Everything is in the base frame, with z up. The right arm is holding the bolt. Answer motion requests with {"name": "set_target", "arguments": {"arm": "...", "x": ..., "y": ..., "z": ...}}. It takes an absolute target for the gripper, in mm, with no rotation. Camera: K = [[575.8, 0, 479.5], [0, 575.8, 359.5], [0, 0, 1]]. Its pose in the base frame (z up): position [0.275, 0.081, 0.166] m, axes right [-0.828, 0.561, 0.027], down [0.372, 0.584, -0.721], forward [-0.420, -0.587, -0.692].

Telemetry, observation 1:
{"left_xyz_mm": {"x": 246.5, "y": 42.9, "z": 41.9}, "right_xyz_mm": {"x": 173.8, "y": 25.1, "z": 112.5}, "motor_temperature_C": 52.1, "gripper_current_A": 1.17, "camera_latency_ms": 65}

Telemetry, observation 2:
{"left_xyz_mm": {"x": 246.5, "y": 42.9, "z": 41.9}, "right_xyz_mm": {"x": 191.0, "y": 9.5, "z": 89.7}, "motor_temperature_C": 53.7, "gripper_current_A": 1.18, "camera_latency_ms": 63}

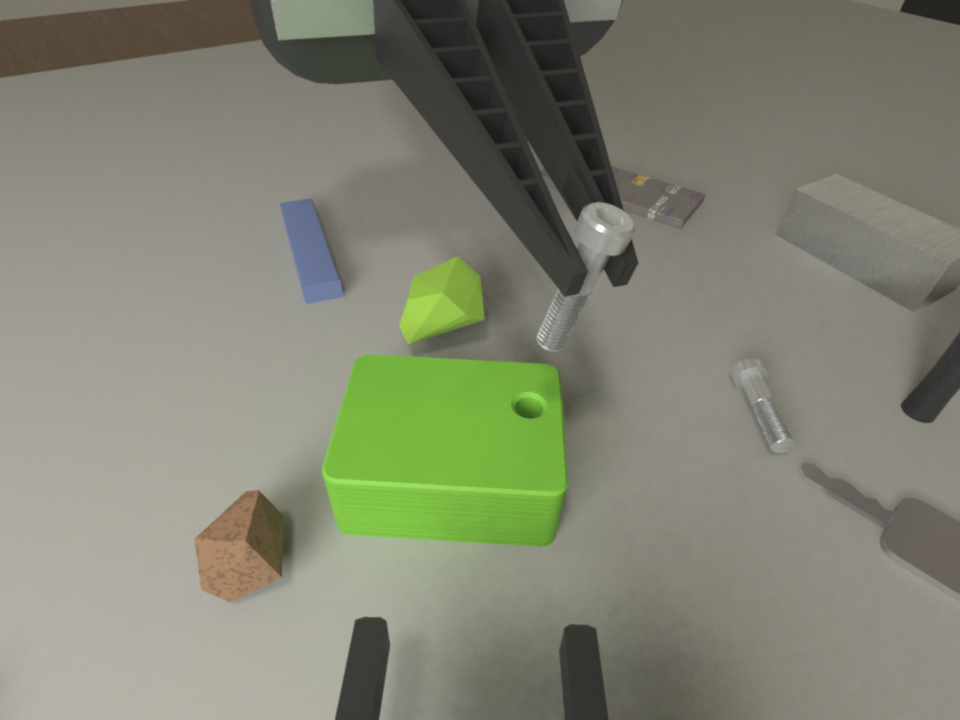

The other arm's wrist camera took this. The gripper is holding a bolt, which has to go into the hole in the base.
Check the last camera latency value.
63 ms
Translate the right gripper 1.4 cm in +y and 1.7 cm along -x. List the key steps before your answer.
Now at {"x": 191.0, "y": 9.5, "z": 89.7}
Move by {"x": -17.0, "y": 14.0, "z": 0.0}
x: 191.0 - 17.0 = 174.0
y: 9.5 + 14.0 = 23.5
z: 89.7 + 0.0 = 89.7
=> {"name": "set_target", "arguments": {"arm": "right", "x": 174.0, "y": 23.5, "z": 89.7}}
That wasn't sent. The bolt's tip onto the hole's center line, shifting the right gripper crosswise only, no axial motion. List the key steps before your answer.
Now at {"x": 191.0, "y": 9.5, "z": 89.7}
Move by {"x": -3.0, "y": -8.0, "z": 0.0}
x: 191.0 - 3.0 = 188.0
y: 9.5 - 8.0 = 1.5
z: 89.7 + 0.0 = 89.7
=> {"name": "set_target", "arguments": {"arm": "right", "x": 188.0, "y": 1.5, "z": 89.7}}
